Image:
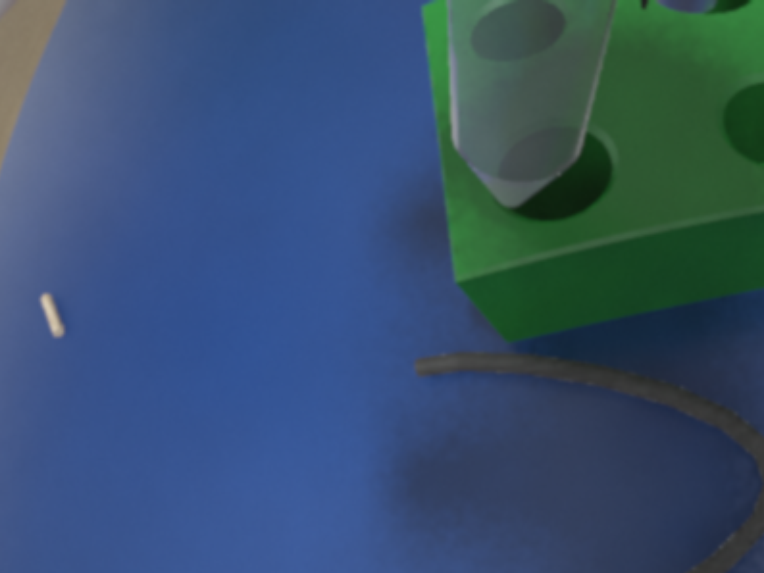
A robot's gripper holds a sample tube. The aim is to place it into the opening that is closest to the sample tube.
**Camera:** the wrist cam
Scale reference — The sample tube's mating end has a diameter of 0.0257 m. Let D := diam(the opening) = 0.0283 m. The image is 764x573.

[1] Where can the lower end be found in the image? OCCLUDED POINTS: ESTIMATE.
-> x=510, y=195
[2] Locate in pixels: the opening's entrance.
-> x=551, y=167
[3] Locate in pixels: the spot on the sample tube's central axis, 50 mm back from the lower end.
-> x=528, y=30
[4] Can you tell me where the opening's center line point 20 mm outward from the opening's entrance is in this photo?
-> x=528, y=114
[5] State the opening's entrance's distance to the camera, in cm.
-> 15.3 cm
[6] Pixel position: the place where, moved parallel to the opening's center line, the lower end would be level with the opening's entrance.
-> x=514, y=202
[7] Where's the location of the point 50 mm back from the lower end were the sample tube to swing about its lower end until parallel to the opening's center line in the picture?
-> x=422, y=42
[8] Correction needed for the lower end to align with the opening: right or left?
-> right
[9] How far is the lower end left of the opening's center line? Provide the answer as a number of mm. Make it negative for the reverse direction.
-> +11.5
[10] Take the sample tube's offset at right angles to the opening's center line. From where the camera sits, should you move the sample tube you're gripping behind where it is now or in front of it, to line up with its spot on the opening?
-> Behind
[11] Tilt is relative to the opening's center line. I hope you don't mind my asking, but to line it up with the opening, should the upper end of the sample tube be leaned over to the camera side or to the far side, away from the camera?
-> Far side
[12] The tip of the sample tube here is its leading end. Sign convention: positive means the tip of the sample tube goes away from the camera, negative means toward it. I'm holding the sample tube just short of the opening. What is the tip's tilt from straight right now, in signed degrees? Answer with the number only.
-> 7
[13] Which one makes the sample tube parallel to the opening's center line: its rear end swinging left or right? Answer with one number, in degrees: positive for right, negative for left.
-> -19
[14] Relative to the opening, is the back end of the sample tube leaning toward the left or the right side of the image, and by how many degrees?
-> Toward the right side, 19 degrees
